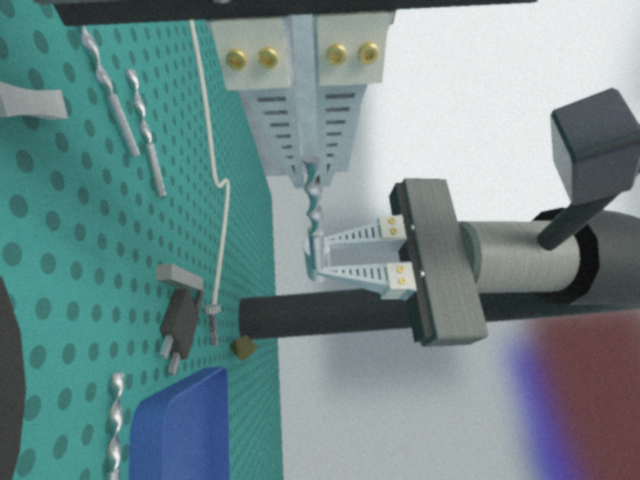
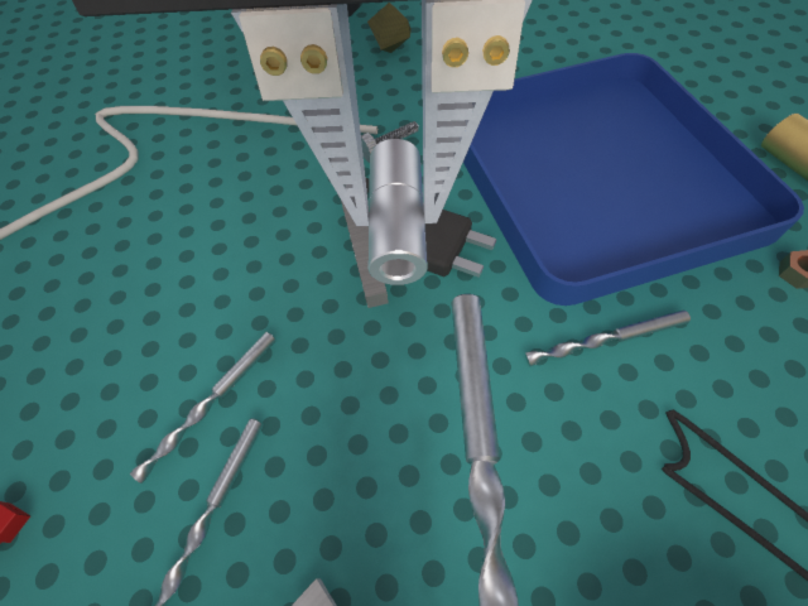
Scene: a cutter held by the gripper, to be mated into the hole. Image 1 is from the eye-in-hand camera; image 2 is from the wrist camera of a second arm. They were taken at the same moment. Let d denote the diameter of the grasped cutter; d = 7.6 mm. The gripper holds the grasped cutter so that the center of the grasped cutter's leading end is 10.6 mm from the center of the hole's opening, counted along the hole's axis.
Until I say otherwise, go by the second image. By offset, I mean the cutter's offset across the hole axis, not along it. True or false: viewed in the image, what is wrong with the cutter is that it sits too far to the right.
True
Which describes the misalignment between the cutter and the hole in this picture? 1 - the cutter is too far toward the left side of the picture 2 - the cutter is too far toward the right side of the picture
2
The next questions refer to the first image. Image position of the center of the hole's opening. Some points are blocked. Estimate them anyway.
(316, 245)
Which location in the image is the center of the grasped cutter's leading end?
(317, 265)
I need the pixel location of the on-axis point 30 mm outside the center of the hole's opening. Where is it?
(314, 221)
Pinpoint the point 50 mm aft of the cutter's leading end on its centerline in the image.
(315, 221)
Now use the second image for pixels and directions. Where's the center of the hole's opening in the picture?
(397, 269)
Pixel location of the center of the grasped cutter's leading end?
(465, 299)
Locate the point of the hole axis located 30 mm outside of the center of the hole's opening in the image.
(400, 370)
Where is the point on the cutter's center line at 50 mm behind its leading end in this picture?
(487, 501)
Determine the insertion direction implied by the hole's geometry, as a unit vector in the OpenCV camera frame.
[-0.03, -0.86, 0.50]
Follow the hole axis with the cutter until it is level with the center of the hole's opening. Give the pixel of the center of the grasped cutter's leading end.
(461, 266)
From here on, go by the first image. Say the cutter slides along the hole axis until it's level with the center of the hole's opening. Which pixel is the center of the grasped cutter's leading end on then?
(318, 272)
